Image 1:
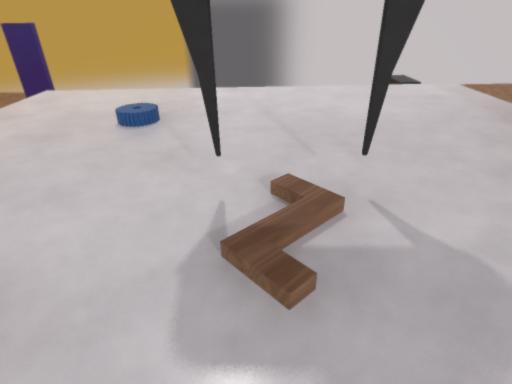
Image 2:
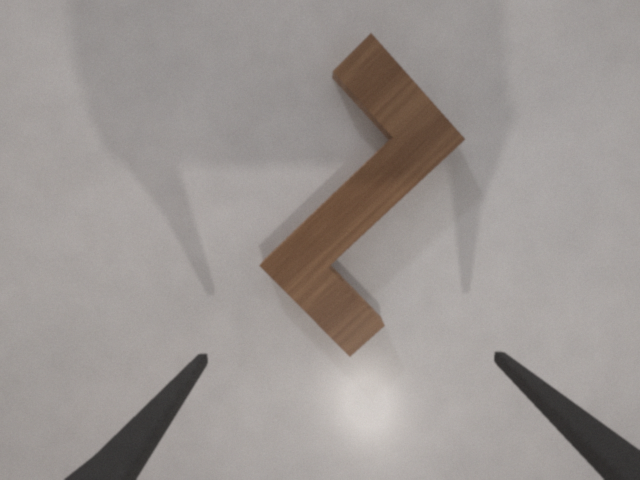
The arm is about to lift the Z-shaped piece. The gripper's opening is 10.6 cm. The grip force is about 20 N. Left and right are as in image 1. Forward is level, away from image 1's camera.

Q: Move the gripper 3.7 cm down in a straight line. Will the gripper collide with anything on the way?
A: Yes.
